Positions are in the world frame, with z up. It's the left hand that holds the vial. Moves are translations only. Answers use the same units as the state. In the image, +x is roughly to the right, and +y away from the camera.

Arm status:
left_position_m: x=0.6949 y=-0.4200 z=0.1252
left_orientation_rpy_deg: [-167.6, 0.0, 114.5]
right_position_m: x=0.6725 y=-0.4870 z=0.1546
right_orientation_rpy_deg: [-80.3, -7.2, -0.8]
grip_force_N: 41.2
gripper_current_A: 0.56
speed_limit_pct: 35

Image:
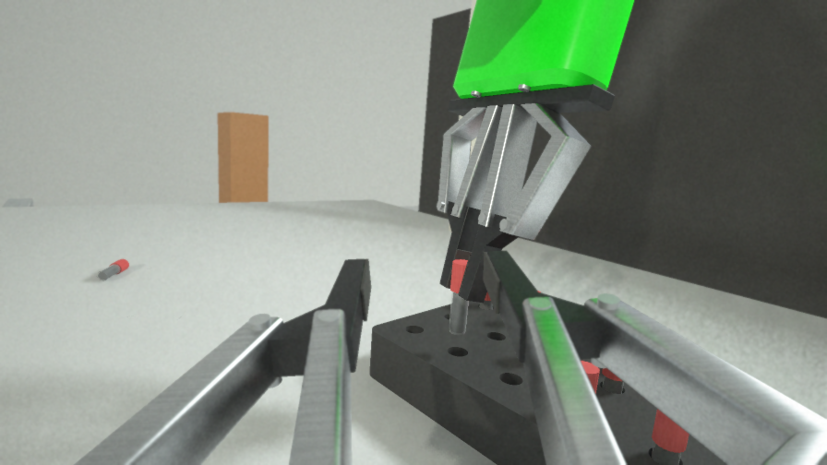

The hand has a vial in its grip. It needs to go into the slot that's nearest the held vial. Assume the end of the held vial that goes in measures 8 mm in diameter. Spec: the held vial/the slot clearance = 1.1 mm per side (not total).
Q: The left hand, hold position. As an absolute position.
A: x=0.6949 y=-0.4200 z=0.1252

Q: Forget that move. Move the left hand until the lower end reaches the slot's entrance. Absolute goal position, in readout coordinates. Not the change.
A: x=0.6966 y=-0.4172 z=0.1138
